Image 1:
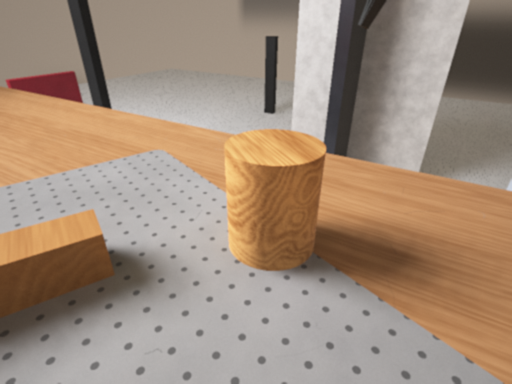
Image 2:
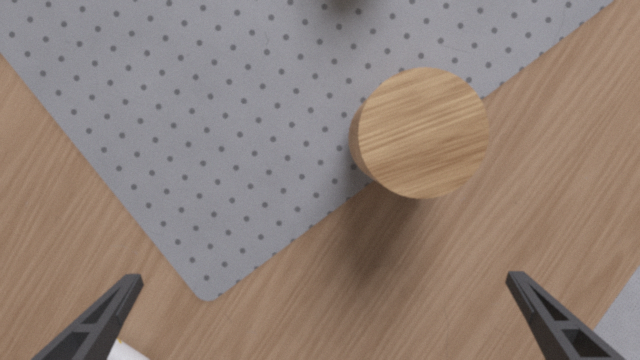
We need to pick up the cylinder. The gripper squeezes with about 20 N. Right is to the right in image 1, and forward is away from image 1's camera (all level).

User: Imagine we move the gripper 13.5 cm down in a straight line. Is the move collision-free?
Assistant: No.
